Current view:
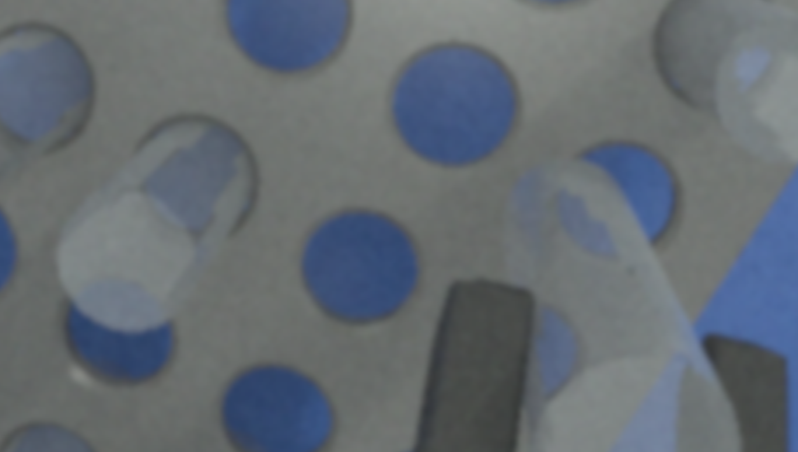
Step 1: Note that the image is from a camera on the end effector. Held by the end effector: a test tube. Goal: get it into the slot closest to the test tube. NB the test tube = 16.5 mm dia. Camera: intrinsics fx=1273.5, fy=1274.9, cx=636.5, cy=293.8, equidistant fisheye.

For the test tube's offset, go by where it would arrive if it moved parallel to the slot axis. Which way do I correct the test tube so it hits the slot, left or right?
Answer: right
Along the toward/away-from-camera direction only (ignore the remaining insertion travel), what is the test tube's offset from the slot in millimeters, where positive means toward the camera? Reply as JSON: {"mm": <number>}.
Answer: {"mm": 5}
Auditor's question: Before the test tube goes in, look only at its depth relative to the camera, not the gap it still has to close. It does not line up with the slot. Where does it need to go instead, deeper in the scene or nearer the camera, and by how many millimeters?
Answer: Deeper in the scene, 5 mm
